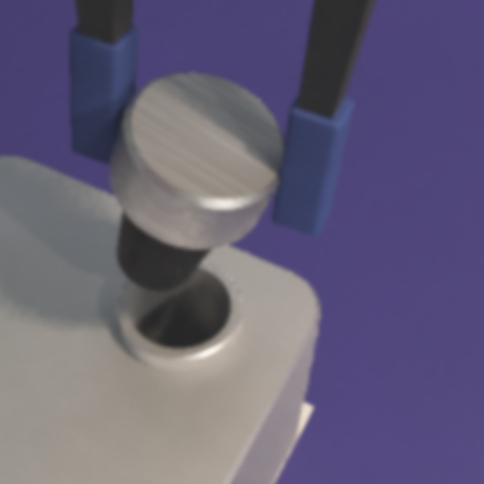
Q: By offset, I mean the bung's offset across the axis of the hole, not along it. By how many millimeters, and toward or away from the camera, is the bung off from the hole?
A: 6 mm away from the camera.
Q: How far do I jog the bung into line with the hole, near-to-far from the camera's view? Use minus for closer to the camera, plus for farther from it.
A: -6 mm
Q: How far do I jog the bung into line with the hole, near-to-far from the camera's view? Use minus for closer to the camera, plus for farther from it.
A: -6 mm
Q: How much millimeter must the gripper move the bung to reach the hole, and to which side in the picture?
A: 4 mm to the right
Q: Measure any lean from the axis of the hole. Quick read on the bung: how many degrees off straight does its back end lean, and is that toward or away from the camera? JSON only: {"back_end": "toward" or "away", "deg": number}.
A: {"back_end": "toward", "deg": 6}
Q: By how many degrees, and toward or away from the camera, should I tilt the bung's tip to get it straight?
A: 6 degrees, toward the camera.
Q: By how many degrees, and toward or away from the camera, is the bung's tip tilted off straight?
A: 6 degrees, away from the camera.
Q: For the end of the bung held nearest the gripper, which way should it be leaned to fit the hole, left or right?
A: left
